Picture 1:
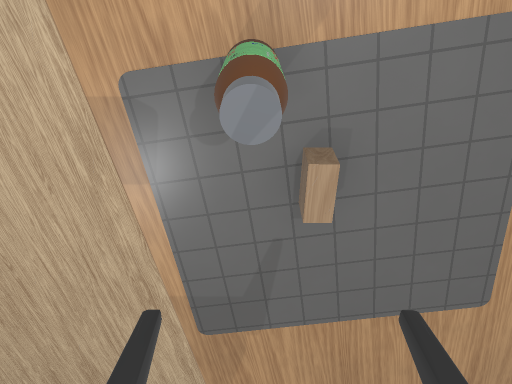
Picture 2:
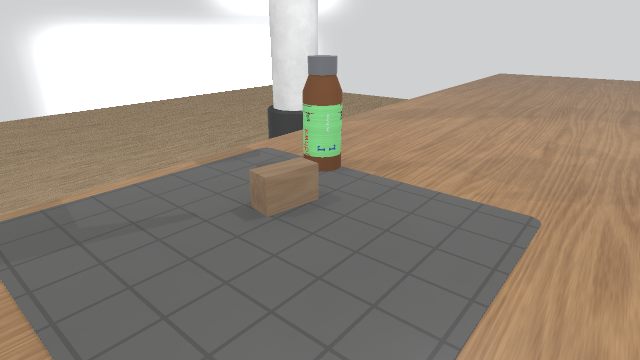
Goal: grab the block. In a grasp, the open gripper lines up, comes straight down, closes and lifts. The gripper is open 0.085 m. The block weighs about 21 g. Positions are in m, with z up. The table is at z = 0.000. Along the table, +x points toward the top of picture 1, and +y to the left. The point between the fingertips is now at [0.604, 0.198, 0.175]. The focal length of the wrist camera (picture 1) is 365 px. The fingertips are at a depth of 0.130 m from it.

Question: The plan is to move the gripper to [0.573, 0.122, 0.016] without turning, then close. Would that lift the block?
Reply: No

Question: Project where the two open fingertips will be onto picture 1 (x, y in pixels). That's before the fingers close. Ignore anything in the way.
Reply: [309, 183] and [417, 183]

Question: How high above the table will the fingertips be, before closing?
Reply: 0.016 m

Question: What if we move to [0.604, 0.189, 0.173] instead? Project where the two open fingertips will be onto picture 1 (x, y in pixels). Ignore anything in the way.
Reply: [186, 310] and [421, 310]

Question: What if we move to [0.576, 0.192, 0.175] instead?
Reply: [185, 365] and [400, 365]
